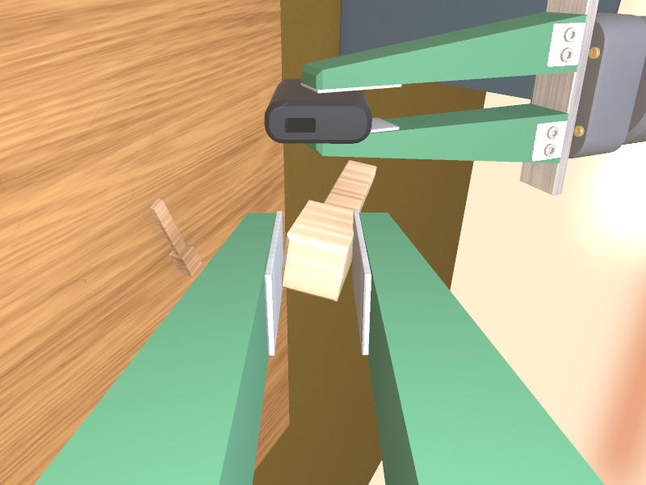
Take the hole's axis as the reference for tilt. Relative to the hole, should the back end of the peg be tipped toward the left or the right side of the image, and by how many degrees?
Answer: Toward the right side, 12 degrees
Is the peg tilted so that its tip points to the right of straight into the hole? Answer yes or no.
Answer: yes
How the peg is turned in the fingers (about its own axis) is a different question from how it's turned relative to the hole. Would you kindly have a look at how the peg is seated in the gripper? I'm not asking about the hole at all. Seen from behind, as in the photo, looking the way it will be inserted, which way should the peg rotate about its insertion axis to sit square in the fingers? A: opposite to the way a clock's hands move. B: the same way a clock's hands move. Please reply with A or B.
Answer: A
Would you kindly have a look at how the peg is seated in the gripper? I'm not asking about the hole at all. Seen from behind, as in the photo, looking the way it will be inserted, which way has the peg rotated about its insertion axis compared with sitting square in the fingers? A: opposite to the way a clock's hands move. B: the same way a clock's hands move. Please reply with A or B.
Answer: B
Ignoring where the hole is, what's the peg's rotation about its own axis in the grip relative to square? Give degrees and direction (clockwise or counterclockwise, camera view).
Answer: 9° clockwise
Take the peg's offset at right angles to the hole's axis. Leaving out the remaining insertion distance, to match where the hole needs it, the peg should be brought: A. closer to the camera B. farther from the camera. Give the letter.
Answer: A
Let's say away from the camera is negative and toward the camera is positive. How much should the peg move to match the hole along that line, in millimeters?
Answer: +15.8 mm
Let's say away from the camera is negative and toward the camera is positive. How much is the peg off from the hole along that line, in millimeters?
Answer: -15.8 mm
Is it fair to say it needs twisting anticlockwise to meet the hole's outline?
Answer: Yes
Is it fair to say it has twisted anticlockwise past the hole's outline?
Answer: No
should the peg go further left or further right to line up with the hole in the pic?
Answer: further left
